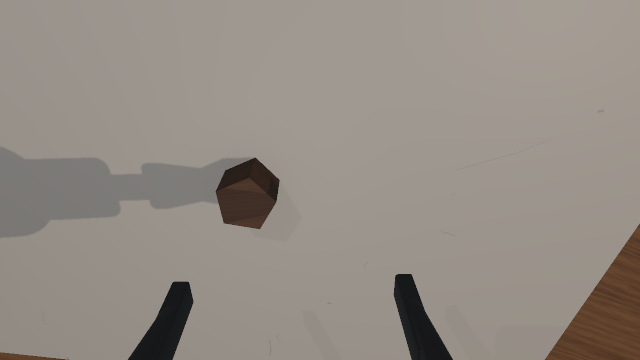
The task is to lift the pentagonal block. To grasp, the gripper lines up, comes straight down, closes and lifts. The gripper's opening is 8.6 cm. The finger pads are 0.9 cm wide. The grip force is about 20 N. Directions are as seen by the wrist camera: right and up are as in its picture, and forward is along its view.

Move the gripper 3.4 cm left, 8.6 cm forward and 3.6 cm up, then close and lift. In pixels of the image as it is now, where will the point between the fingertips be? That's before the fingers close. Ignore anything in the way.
[251, 196]

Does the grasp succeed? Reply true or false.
true

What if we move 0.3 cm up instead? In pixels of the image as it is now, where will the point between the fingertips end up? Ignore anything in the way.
[293, 281]

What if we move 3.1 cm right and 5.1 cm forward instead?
[356, 262]

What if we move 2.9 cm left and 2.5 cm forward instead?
[237, 273]

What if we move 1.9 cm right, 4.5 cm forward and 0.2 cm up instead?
[334, 261]

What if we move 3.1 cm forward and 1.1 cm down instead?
[298, 293]

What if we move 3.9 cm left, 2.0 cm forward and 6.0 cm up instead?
[214, 150]

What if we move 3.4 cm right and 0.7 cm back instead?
[377, 293]
